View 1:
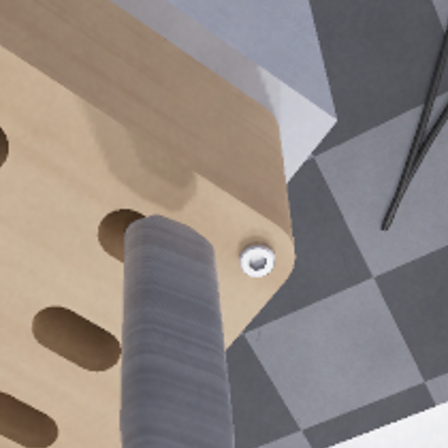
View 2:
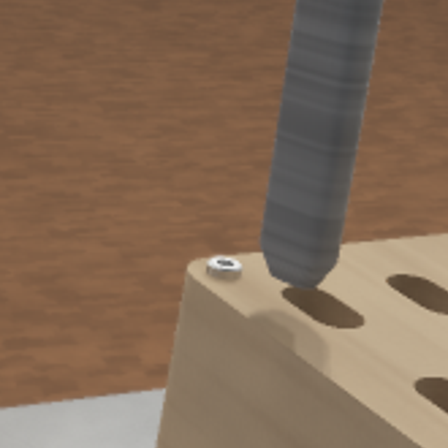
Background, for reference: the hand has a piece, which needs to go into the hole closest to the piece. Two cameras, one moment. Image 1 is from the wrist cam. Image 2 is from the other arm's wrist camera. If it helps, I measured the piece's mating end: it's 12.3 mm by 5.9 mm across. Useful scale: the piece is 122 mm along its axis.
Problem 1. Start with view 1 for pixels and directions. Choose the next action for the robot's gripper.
Swing the piece's tail end 4° left and 2° closer to the camera, pivoting on its leading end. Twist it 10° clockwise, as seen from its tail end. Shift the piece 3.0 mm left and 5.1 mm farther from the camera. Then guide it straight in.
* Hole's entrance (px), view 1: (145,247)
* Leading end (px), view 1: (169,231)
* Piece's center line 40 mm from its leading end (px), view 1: (177,426)
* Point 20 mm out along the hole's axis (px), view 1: (136,324)
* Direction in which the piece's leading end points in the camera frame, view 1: [-0.01, -0.64, 0.77]
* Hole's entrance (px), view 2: (322,306)
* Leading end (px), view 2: (293,280)
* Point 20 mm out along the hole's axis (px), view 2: (353,169)
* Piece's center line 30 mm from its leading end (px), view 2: (329,59)
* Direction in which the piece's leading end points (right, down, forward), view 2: [-0.07, 0.90, 0.43]
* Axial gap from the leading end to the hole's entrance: 4.5 mm
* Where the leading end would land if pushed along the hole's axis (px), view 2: (287,310)
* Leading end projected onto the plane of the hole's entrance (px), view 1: (170,216)
